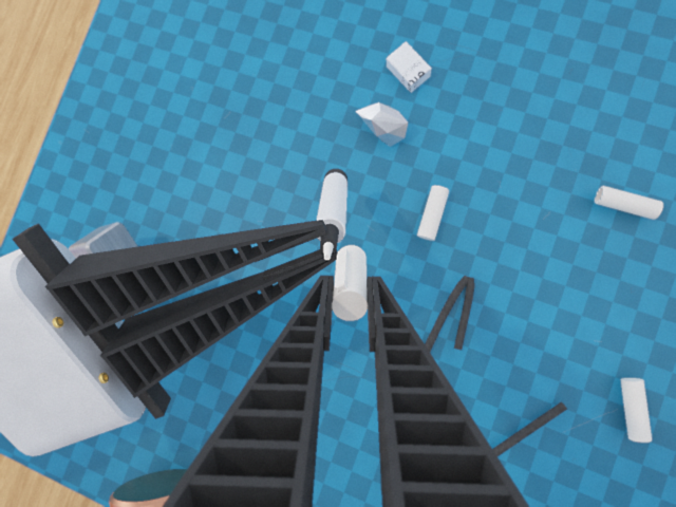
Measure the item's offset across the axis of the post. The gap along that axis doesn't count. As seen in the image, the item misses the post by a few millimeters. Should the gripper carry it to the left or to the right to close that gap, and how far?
To the left, 10.0 mm

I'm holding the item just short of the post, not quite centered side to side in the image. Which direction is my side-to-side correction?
Leftward.

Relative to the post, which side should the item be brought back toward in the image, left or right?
Left
